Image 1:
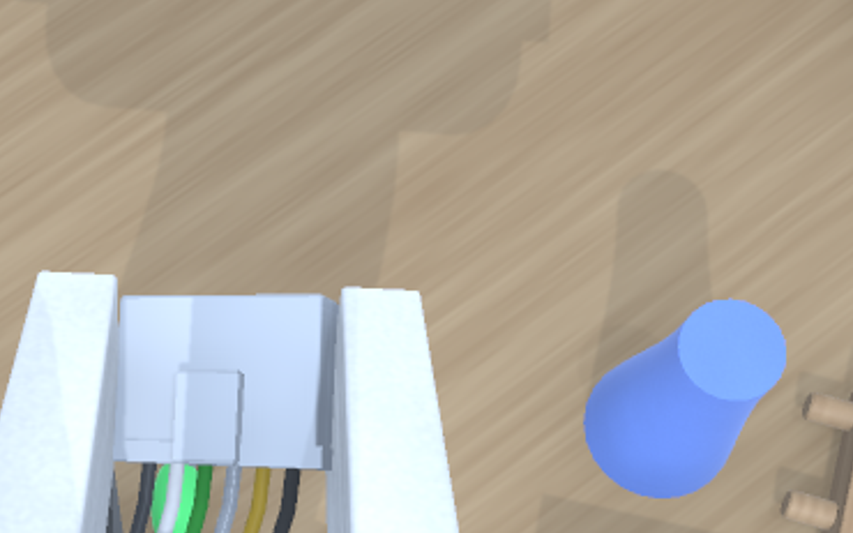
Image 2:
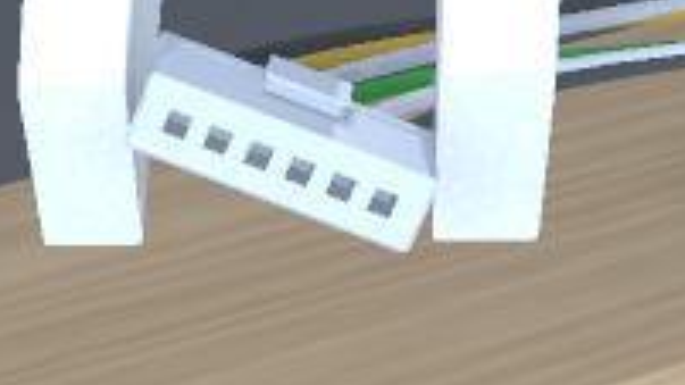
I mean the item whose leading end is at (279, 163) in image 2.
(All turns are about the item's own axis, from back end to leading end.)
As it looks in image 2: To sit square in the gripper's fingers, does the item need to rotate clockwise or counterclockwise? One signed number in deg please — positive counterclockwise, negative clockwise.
22
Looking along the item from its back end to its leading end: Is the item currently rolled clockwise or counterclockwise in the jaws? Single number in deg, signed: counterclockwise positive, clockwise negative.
22
